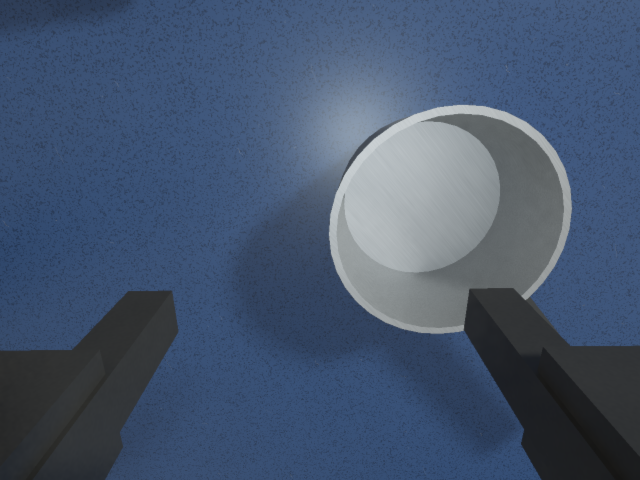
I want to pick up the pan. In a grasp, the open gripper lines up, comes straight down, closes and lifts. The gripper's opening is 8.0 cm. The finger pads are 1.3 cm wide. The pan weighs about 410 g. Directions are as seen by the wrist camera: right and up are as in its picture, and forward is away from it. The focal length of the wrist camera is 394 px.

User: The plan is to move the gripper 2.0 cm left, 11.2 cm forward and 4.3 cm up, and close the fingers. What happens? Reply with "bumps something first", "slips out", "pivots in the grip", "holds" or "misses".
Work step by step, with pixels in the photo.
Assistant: Open fingertips: (213, 198) and (356, 197)
Their height above the table: 1.6 cm
Way in: clear.
The fingers overlap it by 4.1 cm from their tips.
Width at the pads: 0.9 cm
Once gripped, the pads press on it about 5° from head-on.
Weight: about 410 g
Center of mass: (441, 225), 6.1 cm horizontally from the middle of where it's gripped
The pads can hold that.
Answer: holds

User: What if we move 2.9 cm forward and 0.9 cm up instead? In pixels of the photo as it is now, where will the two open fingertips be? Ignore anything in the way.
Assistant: (207, 268) and (434, 267)

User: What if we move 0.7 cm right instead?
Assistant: (202, 309) and (490, 307)

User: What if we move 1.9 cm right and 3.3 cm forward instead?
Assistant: (262, 293) and (484, 291)

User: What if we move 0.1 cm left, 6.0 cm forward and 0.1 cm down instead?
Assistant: (224, 286) and (410, 284)
